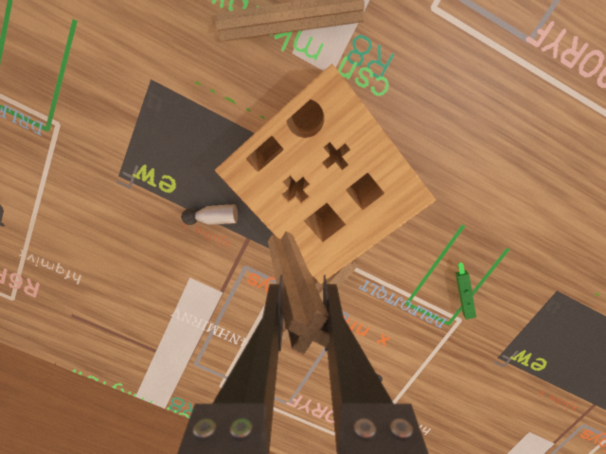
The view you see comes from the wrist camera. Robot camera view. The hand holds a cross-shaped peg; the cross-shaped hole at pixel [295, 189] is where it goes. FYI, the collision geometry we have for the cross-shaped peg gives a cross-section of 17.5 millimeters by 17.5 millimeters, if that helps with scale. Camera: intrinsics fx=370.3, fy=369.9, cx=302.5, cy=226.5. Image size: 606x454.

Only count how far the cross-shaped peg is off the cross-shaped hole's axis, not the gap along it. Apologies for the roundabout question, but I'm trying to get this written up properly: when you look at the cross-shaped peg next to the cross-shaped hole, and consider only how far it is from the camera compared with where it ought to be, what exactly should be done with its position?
Move it closer to the camera
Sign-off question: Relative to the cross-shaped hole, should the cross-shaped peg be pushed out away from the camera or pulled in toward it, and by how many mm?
In toward the camera, 27.5 mm
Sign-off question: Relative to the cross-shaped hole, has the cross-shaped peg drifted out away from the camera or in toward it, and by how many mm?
Out away from the camera, 27.5 mm
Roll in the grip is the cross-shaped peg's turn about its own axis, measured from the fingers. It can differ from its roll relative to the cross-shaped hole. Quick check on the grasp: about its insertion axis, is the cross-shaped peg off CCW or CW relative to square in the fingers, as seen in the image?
CW
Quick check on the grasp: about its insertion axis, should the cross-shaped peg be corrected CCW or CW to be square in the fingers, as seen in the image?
CCW
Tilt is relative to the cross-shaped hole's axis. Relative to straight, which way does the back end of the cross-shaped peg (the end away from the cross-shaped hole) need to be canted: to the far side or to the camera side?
Far side
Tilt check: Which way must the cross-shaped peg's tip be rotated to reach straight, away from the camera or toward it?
The tip must be rotated 7.1° toward the camera.
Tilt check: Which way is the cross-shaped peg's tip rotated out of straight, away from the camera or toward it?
The tip is rotated 7.1° away from the camera.
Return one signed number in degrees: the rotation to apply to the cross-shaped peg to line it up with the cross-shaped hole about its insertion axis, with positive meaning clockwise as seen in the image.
17.8
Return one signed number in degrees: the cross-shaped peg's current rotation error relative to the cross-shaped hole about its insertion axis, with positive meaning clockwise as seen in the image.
-17.8
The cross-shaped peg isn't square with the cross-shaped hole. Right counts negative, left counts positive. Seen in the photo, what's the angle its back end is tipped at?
-9.7°
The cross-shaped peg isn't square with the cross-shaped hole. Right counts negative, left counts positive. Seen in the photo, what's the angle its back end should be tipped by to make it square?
9.7°
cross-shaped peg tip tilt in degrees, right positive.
-9.7
